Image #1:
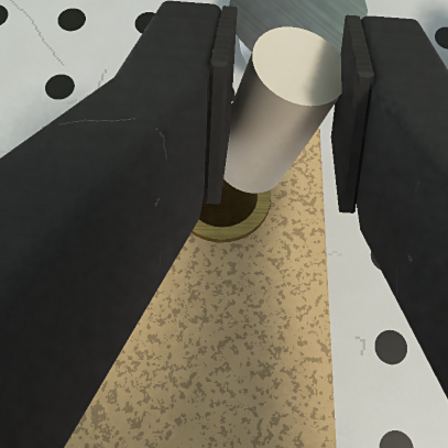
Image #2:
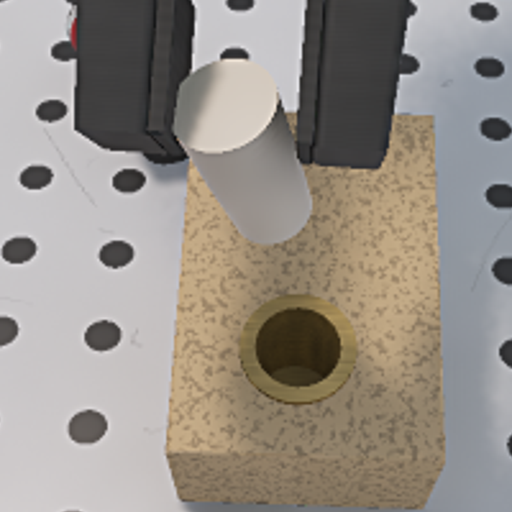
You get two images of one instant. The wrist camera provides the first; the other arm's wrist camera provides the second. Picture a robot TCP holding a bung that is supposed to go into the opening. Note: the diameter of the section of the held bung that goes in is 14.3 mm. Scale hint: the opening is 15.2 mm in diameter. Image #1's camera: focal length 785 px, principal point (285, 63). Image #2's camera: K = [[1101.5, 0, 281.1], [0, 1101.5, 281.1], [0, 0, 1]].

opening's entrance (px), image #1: (222, 195)
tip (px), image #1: (249, 161)
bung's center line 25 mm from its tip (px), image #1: (294, 76)
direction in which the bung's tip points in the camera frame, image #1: [-0.31, 0.61, 0.73]
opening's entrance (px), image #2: (298, 346)
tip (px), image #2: (272, 208)
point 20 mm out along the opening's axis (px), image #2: (300, 297)
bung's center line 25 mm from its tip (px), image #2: (228, 117)
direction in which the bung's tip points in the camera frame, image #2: [0.23, 0.44, 0.87]
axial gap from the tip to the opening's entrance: 30 mm
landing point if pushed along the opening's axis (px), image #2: (272, 291)
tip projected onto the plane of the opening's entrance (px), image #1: (244, 240)
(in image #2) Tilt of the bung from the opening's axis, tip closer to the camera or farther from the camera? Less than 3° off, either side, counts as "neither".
neither
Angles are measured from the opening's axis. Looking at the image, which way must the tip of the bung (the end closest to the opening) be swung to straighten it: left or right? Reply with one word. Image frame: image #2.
left
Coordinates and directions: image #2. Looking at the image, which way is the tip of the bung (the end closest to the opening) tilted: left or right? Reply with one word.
right
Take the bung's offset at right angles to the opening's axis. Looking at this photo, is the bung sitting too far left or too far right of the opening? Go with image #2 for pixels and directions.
It's sitting too far left.
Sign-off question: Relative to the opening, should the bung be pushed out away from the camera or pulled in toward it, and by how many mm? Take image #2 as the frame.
In toward the camera, 11 mm
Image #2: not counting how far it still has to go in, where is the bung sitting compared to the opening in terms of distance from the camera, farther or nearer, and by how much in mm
farther, 11 mm
